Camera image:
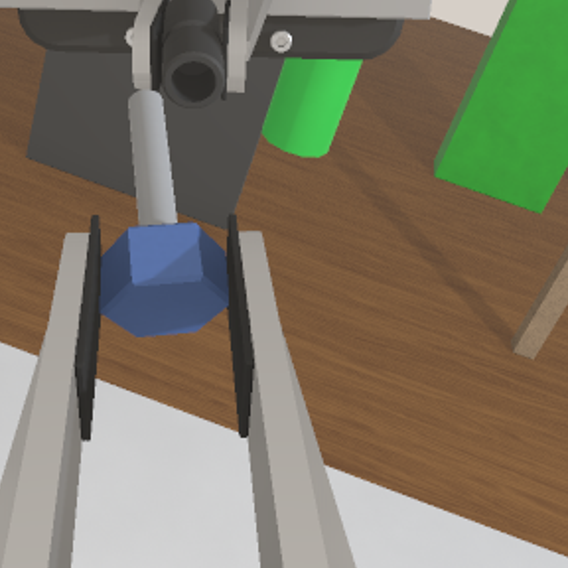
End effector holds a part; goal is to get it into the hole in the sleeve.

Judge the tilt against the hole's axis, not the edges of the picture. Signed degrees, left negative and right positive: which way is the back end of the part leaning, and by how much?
+6°

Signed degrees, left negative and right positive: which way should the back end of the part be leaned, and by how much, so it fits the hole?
-6°

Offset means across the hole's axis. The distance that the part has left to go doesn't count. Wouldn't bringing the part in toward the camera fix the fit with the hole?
Yes

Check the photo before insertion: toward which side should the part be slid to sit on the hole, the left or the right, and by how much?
The right, 6.5 mm

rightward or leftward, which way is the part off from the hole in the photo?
leftward

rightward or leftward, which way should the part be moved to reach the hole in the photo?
rightward

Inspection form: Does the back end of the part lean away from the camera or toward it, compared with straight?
The back end leans 19° away from the camera.

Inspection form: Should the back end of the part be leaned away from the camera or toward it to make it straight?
The back end should be leaned 19° toward the camera.
